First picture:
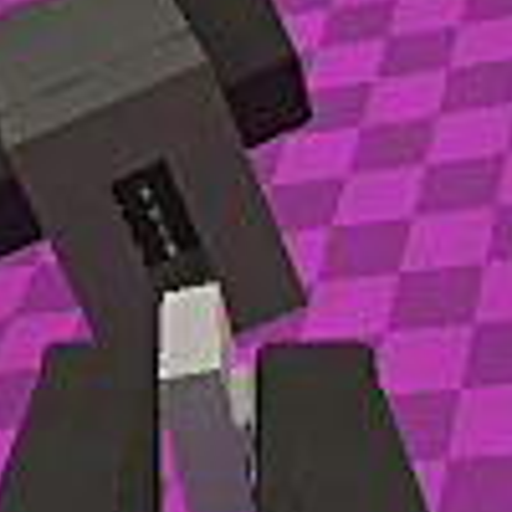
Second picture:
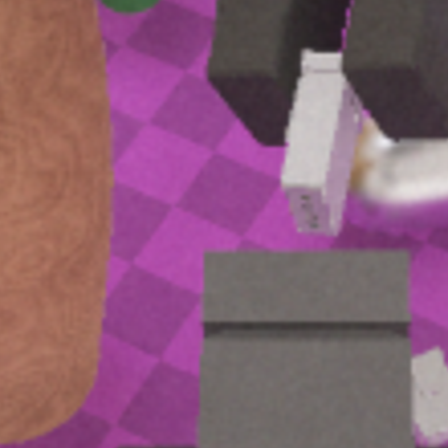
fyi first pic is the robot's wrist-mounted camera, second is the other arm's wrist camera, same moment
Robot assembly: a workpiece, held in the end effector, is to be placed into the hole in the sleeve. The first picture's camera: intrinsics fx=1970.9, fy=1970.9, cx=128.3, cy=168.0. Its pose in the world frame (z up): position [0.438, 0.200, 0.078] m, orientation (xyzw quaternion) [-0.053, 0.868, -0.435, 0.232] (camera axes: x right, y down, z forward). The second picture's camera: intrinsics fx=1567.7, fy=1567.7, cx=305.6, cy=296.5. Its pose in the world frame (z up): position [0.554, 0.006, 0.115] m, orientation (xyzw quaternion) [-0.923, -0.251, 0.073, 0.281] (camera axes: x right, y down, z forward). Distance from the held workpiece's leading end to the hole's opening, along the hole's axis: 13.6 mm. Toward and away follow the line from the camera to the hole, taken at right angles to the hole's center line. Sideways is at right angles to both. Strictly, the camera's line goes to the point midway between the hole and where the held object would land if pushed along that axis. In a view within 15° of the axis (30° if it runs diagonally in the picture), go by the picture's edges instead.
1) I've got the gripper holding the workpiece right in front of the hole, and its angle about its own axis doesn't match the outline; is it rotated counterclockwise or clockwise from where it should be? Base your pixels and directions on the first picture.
It's rotated 9° clockwise from where it should be.

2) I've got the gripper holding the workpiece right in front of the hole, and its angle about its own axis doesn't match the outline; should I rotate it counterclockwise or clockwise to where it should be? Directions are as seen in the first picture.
Rotate it 9° counterclockwise.

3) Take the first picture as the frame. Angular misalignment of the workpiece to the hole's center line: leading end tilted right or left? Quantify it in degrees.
10 deg right

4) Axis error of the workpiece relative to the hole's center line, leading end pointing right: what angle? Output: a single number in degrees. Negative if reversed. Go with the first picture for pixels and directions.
10

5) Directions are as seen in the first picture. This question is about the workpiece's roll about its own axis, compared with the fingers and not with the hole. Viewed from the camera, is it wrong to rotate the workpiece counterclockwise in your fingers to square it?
Yes

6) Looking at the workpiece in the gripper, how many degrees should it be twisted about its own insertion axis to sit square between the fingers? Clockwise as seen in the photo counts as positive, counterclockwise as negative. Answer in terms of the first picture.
13°

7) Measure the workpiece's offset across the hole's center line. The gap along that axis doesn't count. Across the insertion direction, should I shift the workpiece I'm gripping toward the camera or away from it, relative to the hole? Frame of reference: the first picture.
I should shift it toward the camera.

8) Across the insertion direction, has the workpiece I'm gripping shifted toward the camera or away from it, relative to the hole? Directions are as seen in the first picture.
It has shifted away from the camera.
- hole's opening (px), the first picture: x=161, y=229
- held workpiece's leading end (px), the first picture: x=206, y=346
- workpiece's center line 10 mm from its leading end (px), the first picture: x=205, y=409
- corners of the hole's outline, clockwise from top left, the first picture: x=107, y=183, x=164, y=158, x=214, y=272, x=158, y=297
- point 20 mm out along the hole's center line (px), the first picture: x=204, y=333
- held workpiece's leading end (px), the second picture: x=309, y=211
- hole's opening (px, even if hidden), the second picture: x=306, y=309
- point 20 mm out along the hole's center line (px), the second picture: x=306, y=135
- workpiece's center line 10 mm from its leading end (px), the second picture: x=326, y=129
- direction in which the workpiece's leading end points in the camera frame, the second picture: [-0.18, 0.90, -0.39]
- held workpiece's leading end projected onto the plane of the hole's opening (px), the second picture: x=309, y=329
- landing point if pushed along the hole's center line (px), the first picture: x=177, y=275
